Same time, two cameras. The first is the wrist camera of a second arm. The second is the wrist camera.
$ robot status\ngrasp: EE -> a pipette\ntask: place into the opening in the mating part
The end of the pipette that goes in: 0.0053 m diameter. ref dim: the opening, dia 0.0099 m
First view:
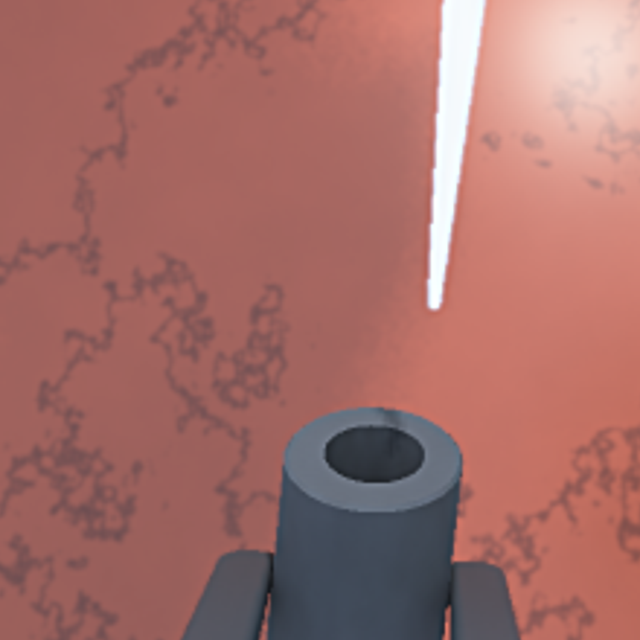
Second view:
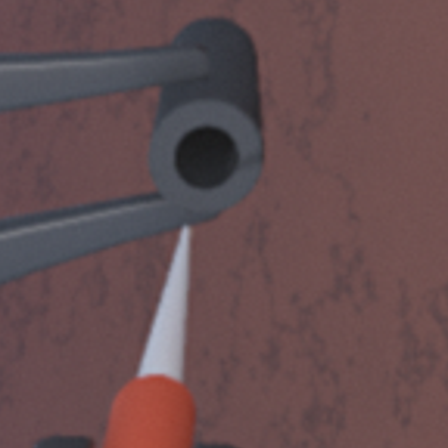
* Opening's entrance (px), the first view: (374, 453)
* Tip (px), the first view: (433, 305)
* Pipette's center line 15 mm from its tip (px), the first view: (449, 154)
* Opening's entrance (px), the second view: (206, 157)
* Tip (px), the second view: (187, 230)
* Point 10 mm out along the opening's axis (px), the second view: (205, 180)
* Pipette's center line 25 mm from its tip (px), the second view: (172, 310)
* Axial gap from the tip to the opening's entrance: 16.8 mm
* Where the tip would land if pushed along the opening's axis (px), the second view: (190, 186)
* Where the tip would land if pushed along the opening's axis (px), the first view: (416, 472)
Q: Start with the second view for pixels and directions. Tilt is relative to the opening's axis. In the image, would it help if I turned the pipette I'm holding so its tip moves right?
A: No
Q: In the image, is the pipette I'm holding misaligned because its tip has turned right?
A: Yes
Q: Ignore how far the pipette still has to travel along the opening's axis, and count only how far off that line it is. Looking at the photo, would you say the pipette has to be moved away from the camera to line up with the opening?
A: No
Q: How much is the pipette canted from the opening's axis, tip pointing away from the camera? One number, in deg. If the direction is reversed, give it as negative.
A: 0
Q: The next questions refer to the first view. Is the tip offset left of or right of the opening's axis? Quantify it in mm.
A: 4.2 mm right
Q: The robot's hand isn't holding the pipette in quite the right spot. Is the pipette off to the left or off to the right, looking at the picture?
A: It's off to the right.
